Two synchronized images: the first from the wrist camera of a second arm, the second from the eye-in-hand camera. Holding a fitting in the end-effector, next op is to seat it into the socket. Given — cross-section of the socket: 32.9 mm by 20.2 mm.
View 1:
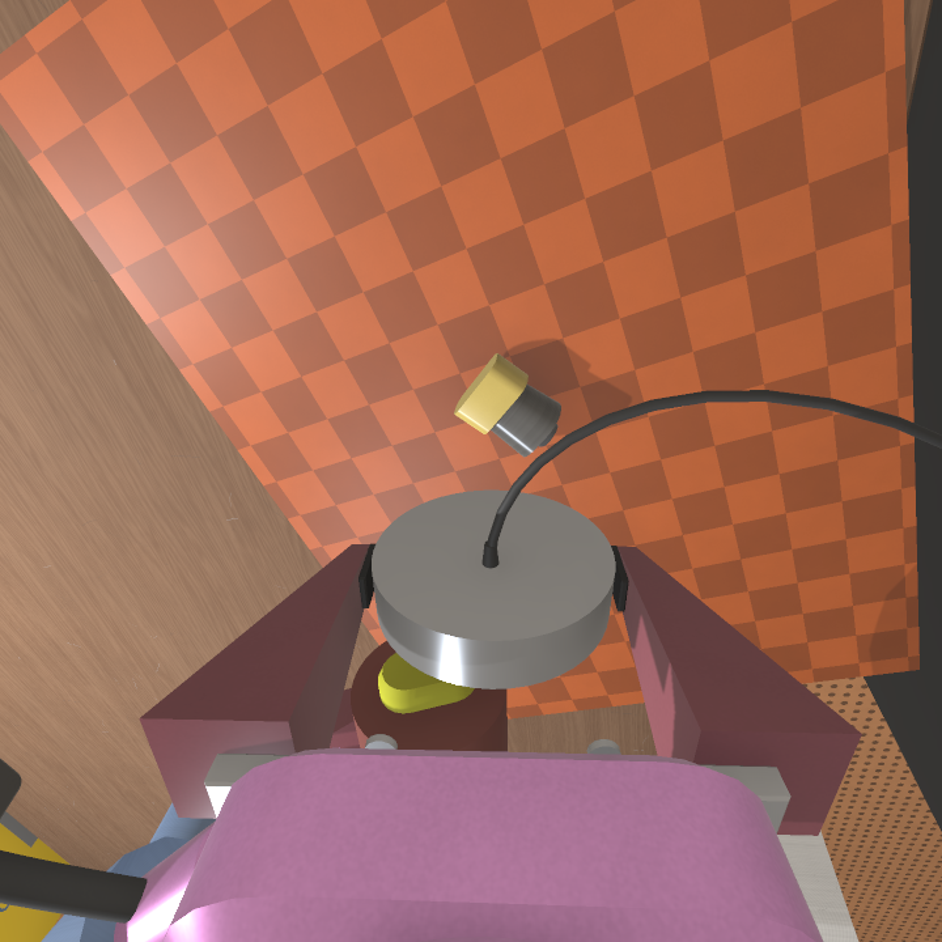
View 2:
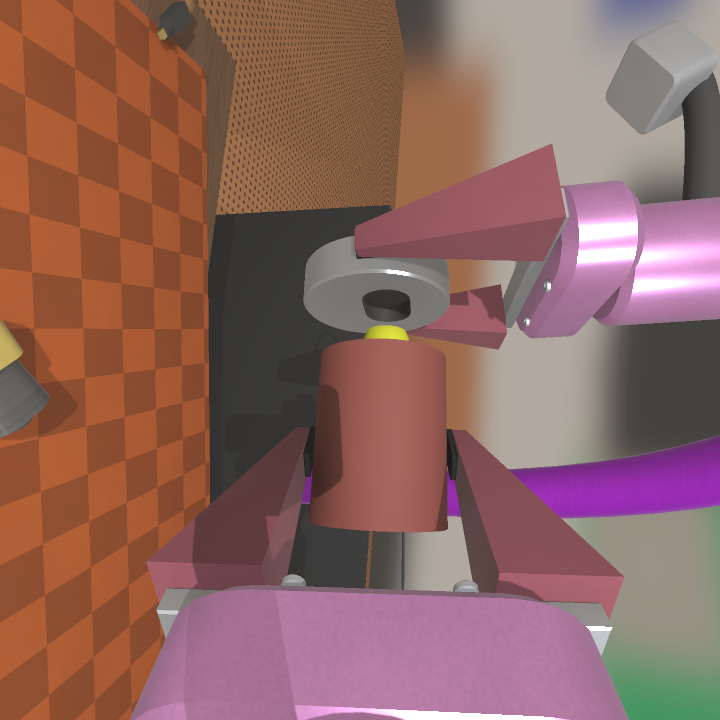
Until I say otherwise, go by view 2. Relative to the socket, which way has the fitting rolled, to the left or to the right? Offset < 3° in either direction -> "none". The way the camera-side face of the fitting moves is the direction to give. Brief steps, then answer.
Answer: Across its tip, its midline runs from [364, 335] to [402, 339]
Matched to the socket, that would run from [364, 337] to [402, 337]
So it's rolled about 16° to the right
=> Right
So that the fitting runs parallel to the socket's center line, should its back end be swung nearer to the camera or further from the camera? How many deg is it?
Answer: Nearer, 2°
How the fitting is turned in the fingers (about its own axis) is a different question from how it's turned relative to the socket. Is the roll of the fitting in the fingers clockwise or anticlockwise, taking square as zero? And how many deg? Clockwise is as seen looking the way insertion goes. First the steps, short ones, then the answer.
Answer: Across its tip, its midline runs from [364, 335] to [402, 339]
Square in the fingers, that would run from [364, 336] to [402, 337]
So it's rolled about 11° clockwise
=> Clockwise, 11°
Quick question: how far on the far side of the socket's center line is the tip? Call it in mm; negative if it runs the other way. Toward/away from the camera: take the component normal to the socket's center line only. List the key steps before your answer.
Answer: View 2: tip at [383, 337], socket at [387, 307]
View 1: tip at [426, 664], socket at [490, 610]
Let g be the gap along the axis, d the offset away from view 2's camera, and s the offset to the right in view 2
s ≈ -1.4 mm
In view 2 it looks 11.4 mm out along the axis: 0.91 g + 0.42 d = 11.4
In view 1 it looks -18.4 mm across the axis (right is positive): 1.0 d + 0.08 s = -18.4
Solving: g = 21.0 mm, d = -18.3 mm
=> -18.3
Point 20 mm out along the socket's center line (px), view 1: [490, 662]
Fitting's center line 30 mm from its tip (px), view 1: [434, 730]
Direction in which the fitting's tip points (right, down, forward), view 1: [-0.04, -0.86, -0.50]
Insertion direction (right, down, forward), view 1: [-0.02, -0.88, -0.48]
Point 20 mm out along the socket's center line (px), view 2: [386, 350]
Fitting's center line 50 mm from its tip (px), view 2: [379, 473]
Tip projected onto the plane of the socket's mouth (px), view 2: [383, 287]
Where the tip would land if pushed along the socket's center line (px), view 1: [422, 609]
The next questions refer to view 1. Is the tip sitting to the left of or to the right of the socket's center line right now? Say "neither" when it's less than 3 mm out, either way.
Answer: Left
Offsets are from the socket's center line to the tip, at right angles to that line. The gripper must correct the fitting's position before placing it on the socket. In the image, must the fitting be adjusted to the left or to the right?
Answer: To the right
